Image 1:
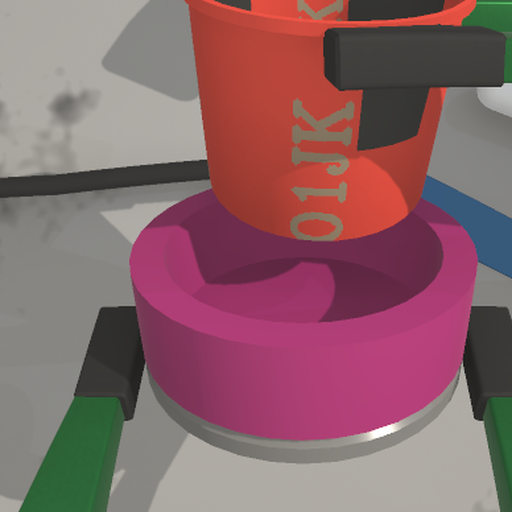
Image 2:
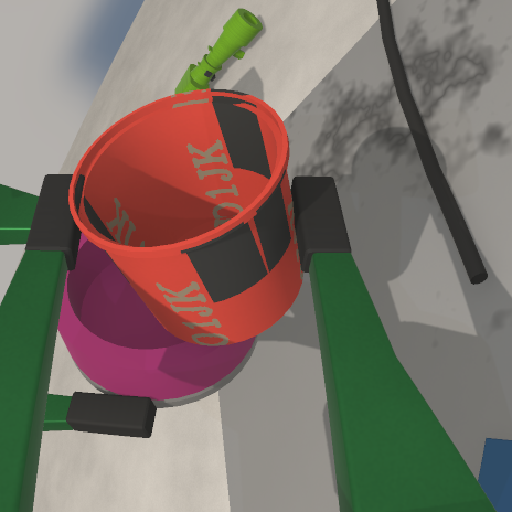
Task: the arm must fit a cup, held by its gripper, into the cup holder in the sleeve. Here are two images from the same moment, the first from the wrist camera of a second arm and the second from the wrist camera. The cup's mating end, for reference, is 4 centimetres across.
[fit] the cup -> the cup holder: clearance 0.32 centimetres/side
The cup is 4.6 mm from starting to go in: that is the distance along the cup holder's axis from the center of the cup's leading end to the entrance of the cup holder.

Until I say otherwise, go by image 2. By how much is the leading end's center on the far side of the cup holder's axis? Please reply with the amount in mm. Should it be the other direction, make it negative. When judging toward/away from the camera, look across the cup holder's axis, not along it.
-7.6
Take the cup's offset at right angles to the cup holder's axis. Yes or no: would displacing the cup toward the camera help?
No
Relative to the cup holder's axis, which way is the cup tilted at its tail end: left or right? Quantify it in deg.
Left, 13°
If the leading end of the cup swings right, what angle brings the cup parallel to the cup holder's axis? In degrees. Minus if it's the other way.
-13
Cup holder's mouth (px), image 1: (303, 242)
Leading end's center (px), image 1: (317, 171)
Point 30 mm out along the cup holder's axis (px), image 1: (302, 65)
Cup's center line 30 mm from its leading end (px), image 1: (324, 24)
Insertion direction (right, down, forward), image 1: [0.00, 0.79, 0.62]
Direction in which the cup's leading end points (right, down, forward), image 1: [-0.03, 0.63, 0.77]
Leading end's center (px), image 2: (224, 275)
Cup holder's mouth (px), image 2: (152, 273)
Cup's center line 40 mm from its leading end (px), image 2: (173, 160)
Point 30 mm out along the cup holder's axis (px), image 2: (135, 192)
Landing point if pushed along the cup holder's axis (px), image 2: (225, 286)
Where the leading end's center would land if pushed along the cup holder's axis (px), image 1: (317, 193)
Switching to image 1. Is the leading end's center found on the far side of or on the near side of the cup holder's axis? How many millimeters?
Far side, 19.7 mm
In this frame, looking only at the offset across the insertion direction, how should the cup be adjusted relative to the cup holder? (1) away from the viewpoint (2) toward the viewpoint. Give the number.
2
